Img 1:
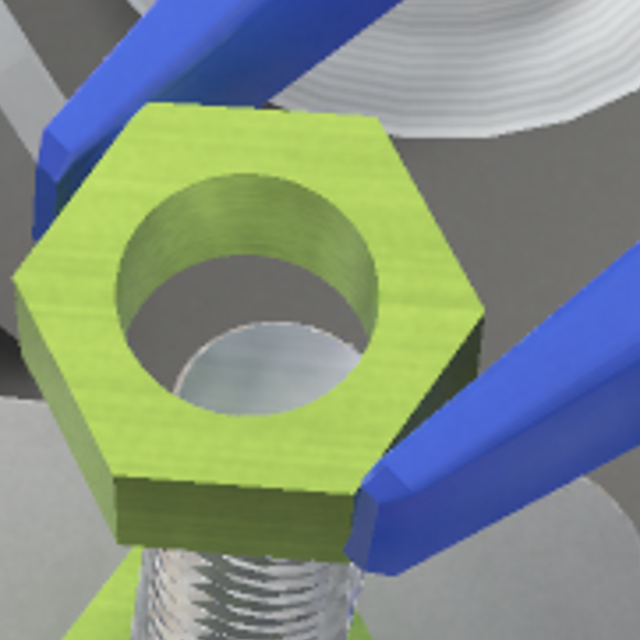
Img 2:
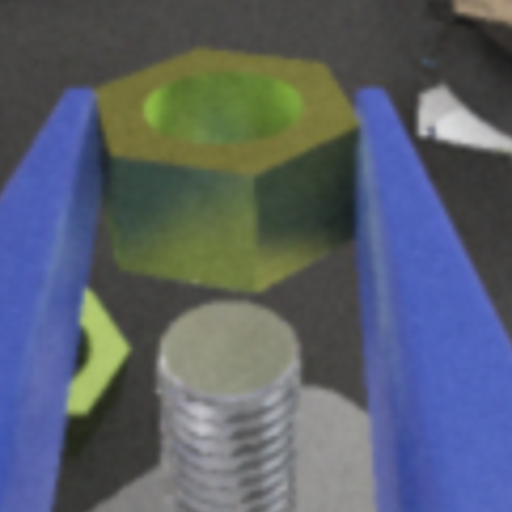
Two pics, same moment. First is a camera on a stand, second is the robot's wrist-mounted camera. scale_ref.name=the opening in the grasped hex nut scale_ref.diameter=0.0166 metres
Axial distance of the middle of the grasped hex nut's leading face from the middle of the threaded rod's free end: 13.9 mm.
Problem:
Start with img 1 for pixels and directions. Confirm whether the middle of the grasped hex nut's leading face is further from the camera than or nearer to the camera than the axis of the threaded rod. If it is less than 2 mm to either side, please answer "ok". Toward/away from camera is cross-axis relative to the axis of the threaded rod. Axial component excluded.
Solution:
Nearer
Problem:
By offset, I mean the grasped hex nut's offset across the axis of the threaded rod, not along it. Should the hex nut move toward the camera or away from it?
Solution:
away
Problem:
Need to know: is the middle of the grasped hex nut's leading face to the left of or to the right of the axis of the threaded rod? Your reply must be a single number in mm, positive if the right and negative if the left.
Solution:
-3
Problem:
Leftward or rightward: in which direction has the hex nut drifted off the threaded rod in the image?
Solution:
Leftward
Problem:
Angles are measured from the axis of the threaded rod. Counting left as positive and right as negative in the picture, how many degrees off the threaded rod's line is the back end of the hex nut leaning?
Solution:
4°
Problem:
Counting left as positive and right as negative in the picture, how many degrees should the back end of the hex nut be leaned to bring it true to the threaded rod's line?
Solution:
-4°
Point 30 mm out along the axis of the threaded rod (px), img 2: x=225, y=124
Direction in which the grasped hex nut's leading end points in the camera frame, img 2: [0.01, 0.92, 0.40]
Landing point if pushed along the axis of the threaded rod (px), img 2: x=229, y=314
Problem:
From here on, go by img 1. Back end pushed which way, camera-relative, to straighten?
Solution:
Away from the camera.
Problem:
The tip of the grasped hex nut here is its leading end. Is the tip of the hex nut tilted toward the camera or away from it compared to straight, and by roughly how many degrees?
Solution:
Away from the camera, 7°
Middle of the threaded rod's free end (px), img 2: x=229, y=346
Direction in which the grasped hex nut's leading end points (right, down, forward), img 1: [0.14, 0.44, 0.89]
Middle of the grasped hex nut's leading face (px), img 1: x=246, y=371
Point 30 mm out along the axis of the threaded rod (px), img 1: x=326, y=208
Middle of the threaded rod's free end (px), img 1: x=282, y=418
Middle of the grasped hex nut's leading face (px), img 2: x=227, y=218
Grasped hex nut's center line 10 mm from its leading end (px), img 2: x=225, y=136
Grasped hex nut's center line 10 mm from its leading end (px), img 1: x=246, y=314
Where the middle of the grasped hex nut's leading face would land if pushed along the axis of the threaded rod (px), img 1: x=228, y=463
